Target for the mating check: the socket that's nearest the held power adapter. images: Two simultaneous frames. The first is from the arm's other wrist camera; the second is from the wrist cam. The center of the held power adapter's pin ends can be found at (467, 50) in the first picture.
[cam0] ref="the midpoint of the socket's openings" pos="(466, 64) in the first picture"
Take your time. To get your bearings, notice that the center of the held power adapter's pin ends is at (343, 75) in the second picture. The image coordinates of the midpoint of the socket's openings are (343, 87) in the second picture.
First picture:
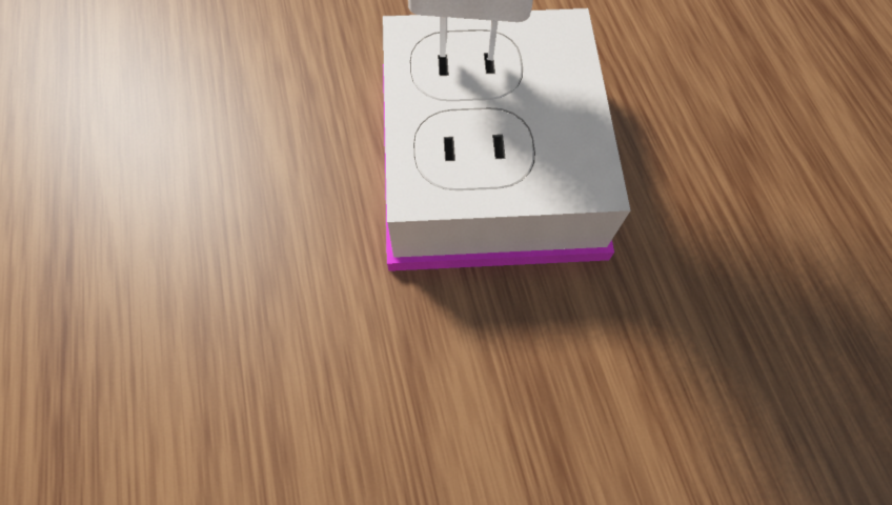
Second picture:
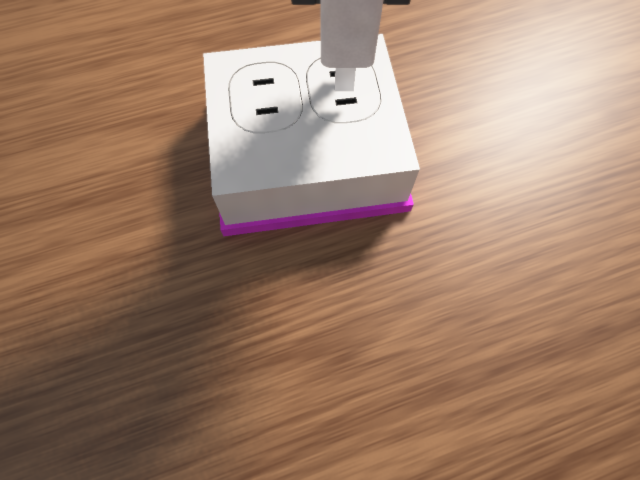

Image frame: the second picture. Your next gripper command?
Roll the held power adapter 8° anticlockwise, as seen from its rear end. Then slide it straight in.

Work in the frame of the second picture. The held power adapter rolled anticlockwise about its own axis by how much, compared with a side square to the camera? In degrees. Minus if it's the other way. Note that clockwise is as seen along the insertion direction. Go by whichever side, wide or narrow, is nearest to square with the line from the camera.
4

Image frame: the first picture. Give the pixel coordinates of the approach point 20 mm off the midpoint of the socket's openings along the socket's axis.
(470, 6)

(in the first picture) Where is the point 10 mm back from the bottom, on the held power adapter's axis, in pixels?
(469, 21)

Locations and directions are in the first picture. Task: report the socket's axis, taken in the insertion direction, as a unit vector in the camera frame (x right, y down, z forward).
[0.00, 0.40, 0.92]

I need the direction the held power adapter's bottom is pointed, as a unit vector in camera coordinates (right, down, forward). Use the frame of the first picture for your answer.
[0.00, 0.40, 0.92]

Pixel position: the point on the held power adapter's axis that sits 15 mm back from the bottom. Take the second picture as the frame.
(346, 40)

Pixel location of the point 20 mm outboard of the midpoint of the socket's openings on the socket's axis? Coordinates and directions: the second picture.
(346, 41)

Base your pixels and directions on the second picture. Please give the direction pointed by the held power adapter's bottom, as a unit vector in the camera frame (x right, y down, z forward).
[0.00, 0.40, 0.92]

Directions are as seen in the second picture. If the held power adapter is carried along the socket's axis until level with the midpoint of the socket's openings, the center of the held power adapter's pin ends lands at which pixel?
(342, 87)

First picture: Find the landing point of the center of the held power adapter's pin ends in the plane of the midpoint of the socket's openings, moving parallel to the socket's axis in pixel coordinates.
(466, 64)
